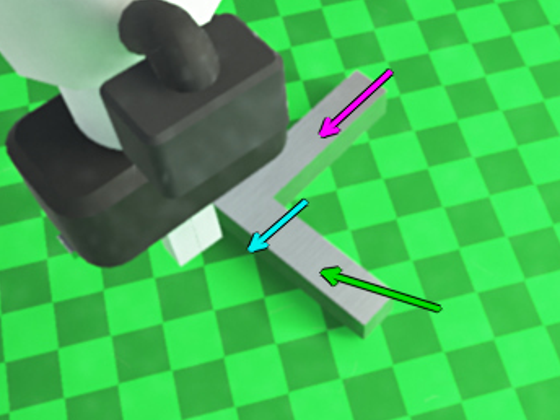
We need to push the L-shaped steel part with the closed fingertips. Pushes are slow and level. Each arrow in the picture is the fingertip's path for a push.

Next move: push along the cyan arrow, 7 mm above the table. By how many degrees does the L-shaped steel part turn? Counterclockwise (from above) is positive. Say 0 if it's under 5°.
0
